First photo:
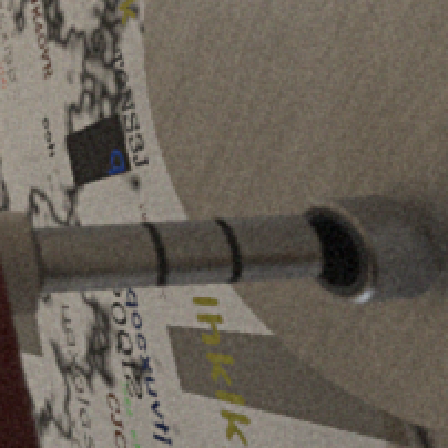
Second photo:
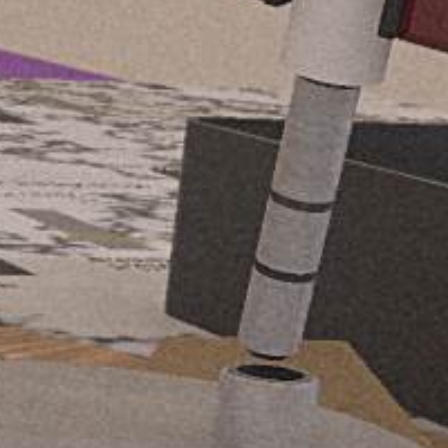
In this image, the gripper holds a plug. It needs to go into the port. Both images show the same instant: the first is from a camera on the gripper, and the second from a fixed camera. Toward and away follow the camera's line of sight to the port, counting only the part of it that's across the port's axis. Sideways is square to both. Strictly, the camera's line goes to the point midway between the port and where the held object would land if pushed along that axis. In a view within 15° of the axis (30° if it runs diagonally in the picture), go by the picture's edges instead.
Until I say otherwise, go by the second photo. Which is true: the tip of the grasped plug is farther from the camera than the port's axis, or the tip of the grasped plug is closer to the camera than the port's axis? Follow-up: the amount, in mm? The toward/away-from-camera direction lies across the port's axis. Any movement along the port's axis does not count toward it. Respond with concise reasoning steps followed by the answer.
The second photo: tip at (266, 351), port at (270, 372)
The first photo: tip at (311, 245), port at (330, 250)
Let g be the gap along the axis, d the offset away from the second photo's camera, and s the offset to the right in the second photo
s ≈ -0.7 mm
In the second photo it looks 2.1 mm out along the axis: 0.98 g + 0.21 d = 2.1
In the first photo it looks 1.5 mm out along the axis: 0.74 g - 0.55 d + 0.39 s = 1.5
Solving: g = 2.2 mm, d = -0.3 mm
Final answer: Closer, 0.3 mm

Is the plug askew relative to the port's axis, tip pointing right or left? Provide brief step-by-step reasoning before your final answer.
Tip at (266, 351)
30 mm back along its center line: (331, 69)
If it were straight, that would be at (305, 55)
The difference has a component of 27.6 px right
At about 10.35 px/mm, that's 27.6 / 10.35 = 2.7 mm
Its back end leans asin(2.7 / 30) = 5° that way, so its tip points left
Final answer: Left

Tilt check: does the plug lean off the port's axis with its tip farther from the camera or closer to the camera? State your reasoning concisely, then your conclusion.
If it were straight, the plug would be seen about 79° from end-on
It's seen about 68° from end-on
Its back end leans 79 - 68 = 11° closer to the camera, so its tip points farther from the camera
Final answer: Farther

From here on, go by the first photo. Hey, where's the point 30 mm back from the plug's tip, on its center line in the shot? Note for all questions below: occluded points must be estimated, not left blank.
(27, 261)

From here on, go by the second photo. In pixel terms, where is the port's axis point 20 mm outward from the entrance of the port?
(296, 179)

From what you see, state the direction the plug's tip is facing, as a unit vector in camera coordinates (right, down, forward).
[-0.13, 0.87, 0.48]

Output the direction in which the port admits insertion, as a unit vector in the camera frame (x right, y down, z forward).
[-0.08, 0.95, 0.30]

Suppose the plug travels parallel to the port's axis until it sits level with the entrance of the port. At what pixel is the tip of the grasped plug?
(263, 372)

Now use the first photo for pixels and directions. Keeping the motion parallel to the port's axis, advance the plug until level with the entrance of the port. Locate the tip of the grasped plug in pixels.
(329, 243)
